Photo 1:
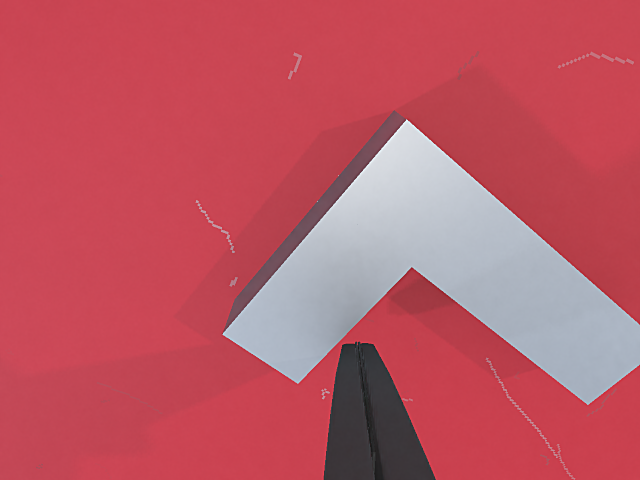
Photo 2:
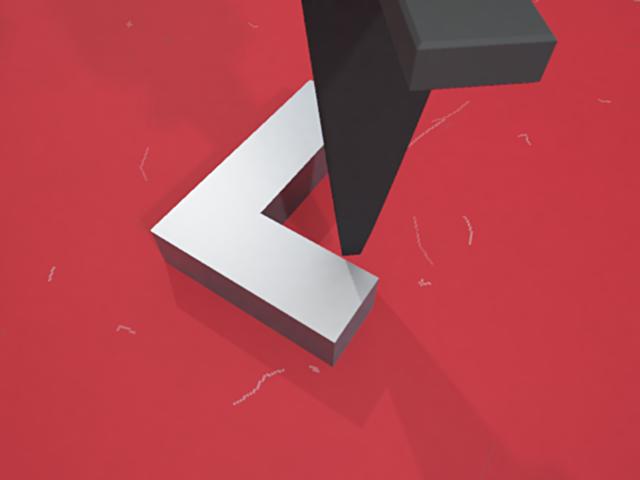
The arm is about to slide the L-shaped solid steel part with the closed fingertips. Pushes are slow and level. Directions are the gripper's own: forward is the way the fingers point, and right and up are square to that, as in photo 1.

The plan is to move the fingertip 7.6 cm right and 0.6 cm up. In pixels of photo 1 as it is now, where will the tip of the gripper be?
(619, 330)

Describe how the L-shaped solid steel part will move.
It slides, and turns counterclockwise by about 20° (seen from above).

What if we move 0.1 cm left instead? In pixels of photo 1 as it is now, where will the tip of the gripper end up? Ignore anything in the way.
(353, 350)

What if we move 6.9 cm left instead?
(124, 352)
